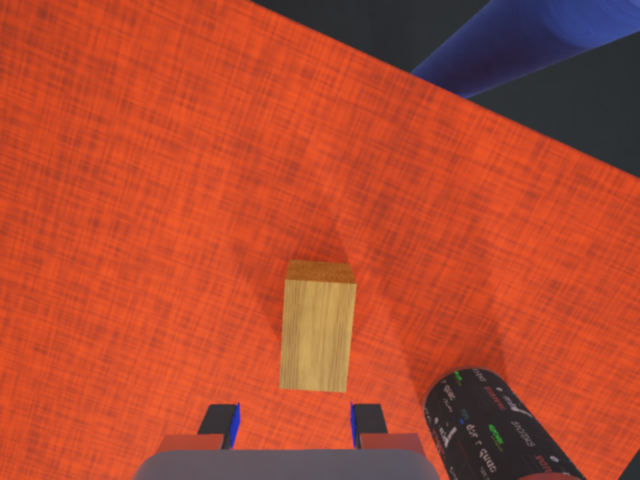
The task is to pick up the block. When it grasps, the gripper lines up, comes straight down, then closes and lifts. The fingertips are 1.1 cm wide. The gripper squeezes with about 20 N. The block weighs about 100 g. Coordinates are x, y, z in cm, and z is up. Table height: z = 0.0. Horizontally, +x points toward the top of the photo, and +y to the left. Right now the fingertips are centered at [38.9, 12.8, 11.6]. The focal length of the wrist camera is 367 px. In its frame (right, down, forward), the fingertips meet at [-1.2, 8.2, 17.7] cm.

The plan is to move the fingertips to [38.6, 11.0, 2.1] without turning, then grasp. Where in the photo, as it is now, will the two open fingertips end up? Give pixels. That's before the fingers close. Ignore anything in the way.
[291, 328] and [363, 328]

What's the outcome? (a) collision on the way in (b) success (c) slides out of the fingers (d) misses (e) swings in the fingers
a

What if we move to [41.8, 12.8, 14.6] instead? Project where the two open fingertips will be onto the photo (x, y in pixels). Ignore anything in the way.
[220, 399] and [358, 398]

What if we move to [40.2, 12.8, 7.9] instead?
[252, 348] and [345, 348]
